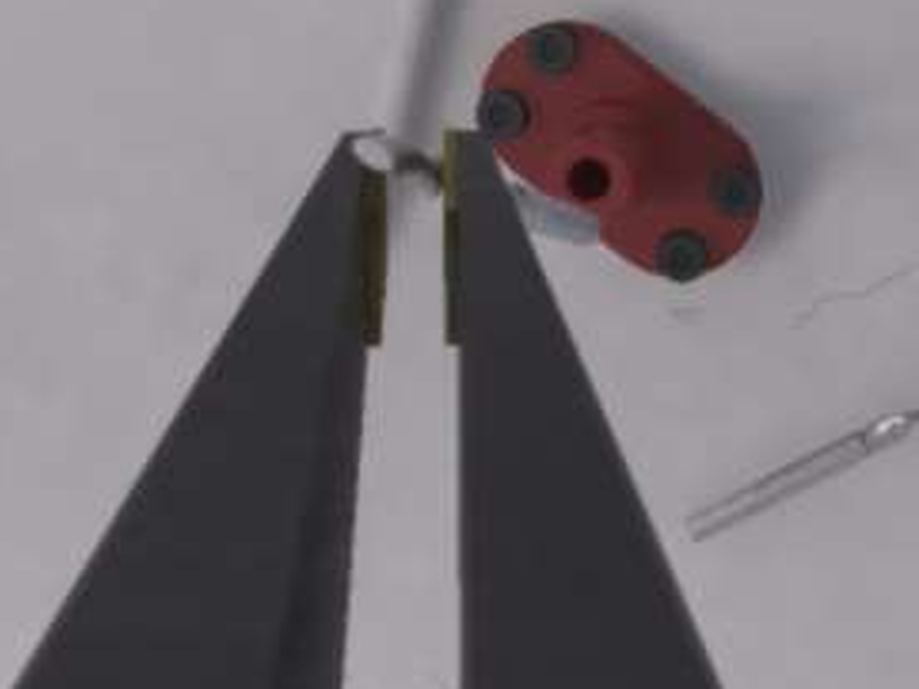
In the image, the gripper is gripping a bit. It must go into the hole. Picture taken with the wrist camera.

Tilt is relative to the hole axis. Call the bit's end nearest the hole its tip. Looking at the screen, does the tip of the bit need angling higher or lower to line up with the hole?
Higher
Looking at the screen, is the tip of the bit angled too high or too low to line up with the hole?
Too low
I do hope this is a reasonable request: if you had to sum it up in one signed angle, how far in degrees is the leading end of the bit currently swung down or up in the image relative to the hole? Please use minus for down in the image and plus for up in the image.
-15°
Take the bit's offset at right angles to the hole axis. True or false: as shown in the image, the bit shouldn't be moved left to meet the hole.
False
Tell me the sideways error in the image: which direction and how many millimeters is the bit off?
Right, 1 mm
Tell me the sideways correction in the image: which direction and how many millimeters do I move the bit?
Left, 1 mm
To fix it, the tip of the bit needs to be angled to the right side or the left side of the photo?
It needs to be angled to the left side.
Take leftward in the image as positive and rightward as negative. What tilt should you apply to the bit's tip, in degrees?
10°
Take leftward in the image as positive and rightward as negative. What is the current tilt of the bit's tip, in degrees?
-10°
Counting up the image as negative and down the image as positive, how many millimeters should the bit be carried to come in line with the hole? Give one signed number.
-4 mm
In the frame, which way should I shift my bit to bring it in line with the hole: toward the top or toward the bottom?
top
